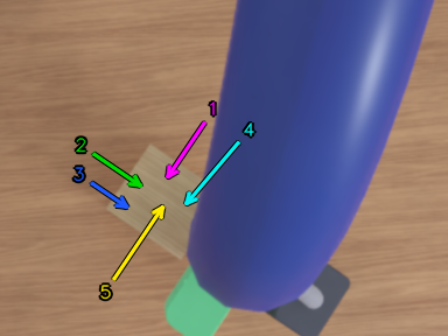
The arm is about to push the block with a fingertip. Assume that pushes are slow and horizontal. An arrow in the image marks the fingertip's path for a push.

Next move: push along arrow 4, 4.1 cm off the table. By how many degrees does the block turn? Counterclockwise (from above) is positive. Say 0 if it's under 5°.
-14
